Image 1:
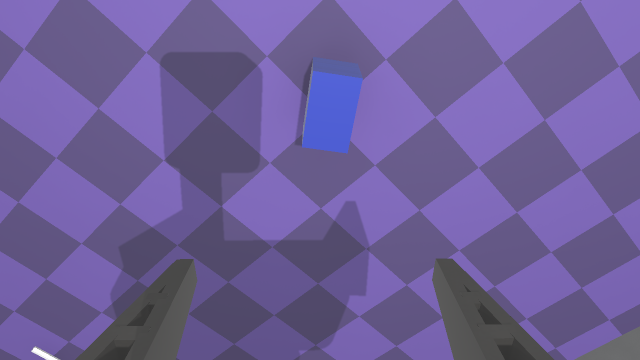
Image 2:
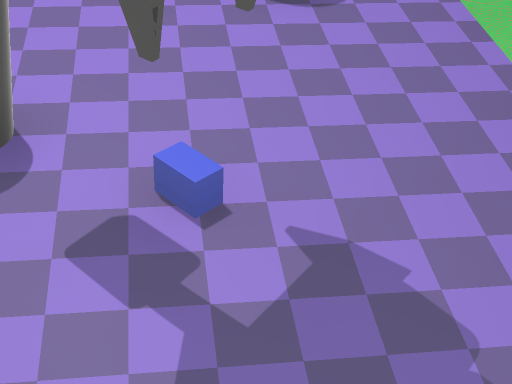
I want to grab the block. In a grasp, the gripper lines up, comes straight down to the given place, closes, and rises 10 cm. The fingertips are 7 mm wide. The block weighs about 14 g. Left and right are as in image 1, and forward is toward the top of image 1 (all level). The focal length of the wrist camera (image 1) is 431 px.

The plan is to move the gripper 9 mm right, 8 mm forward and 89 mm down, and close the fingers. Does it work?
Yes

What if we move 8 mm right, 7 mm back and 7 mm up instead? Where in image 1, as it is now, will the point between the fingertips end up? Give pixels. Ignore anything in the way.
(346, 309)

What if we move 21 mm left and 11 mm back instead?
(239, 299)
